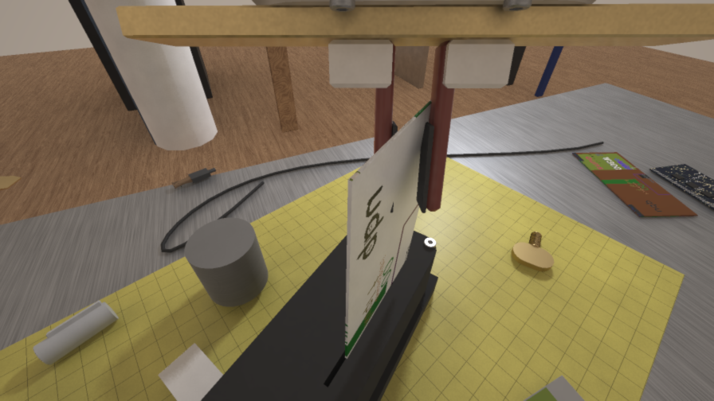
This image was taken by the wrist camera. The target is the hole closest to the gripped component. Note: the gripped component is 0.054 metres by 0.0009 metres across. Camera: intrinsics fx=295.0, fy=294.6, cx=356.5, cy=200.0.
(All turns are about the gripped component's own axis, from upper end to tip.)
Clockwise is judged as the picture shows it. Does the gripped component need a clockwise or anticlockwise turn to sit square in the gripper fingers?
Anticlockwise
